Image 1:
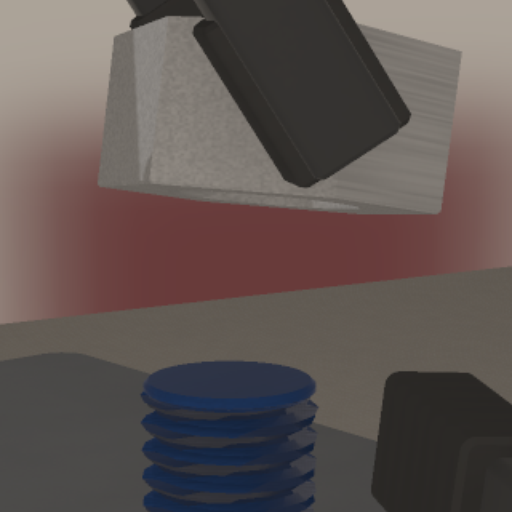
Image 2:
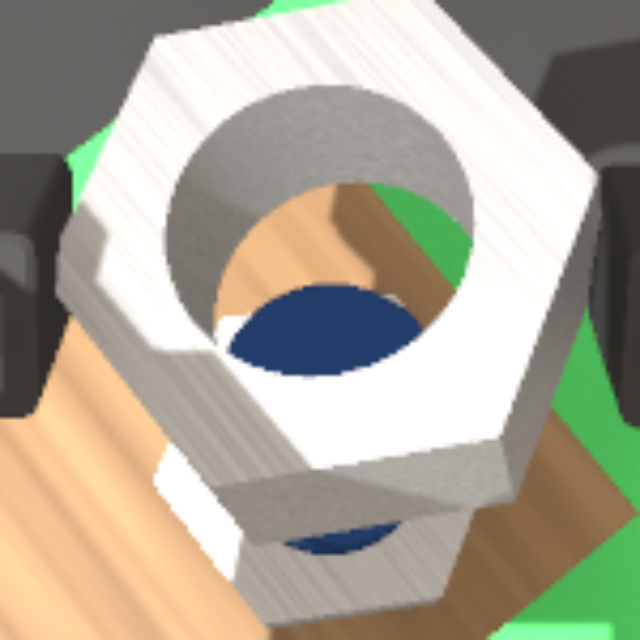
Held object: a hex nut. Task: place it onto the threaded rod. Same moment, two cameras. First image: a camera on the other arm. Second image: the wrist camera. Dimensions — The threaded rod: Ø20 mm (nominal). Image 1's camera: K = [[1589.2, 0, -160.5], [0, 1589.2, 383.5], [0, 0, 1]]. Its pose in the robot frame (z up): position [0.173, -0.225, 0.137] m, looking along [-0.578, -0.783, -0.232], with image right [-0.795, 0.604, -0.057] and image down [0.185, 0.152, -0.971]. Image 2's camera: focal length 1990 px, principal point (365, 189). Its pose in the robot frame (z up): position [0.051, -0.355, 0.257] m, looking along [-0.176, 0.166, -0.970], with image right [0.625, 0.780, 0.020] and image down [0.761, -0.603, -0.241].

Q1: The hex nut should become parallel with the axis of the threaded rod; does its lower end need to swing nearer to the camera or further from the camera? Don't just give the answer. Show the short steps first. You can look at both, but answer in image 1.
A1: If it were straight, the hex nut would be seen about 83° from end-on
It's seen about 93° from end-on
Its upper end leans 93 - 83 = 10° further from the camera, so its lower end points nearer to the camera
So: further
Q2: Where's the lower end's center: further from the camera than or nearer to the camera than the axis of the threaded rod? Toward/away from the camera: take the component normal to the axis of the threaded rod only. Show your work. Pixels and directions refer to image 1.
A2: Lower end at (262, 199), threaded rod at (228, 378)
Gap along the axis ≈ 20.4 mm
Pushed straight on, it lands at (261, 380)
Its miss has a component of 1.6 px nearer to the camera
Scale that way ≈ 2.08 px/mm
Offset = 1.6 / 2.08 = 0.8 mm
So: nearer
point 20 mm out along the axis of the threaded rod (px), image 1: (228, 203)
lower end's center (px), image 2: (352, 311)
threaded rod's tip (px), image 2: (331, 396)
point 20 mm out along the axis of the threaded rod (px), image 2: (331, 357)
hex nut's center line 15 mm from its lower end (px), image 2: (322, 237)
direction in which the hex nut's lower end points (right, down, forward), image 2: [0.13, 0.38, 0.92]
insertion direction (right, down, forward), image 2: [-0.02, 0.24, 0.97]
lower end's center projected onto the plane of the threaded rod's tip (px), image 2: (349, 356)
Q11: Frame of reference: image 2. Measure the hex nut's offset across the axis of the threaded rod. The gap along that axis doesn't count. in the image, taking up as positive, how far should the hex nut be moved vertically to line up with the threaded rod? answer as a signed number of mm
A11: -3.3 mm
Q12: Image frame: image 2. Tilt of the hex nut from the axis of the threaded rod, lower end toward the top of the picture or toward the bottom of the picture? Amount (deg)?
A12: down, 9°
